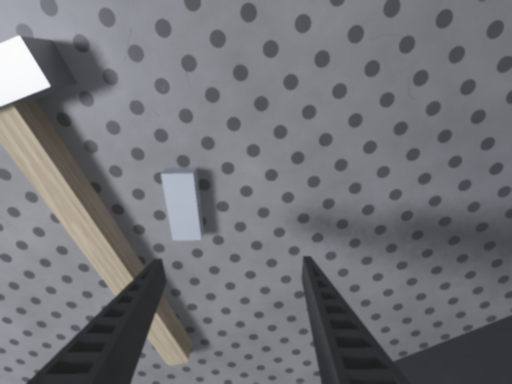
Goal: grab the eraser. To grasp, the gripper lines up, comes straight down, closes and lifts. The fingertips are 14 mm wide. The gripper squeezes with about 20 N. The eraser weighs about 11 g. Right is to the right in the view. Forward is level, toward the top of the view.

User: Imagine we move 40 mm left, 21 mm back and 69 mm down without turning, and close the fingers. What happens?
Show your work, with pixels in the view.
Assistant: Open fingertips: [143, 229] and [232, 227]
Their height above the table: 6 mm
Way in: clear.
The fingers overlap it by 6 mm from their tips.
Width at the pads: 21 mm
Once gripped, the pads press on it head-on.
Weight: about 11 g
Center of mass: [184, 205], 21 mm horizontally from the middle of where it's gripped
The pads can hold that.
Answer: It's held firmly, and lifts cleanly.

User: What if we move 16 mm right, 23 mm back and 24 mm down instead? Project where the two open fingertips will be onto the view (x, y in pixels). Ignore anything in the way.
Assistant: [207, 271] and [318, 269]

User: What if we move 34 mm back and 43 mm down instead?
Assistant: [190, 264] and [288, 263]

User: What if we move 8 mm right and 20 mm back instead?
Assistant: [184, 299] and [314, 297]

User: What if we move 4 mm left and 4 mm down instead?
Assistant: [159, 264] and [293, 262]
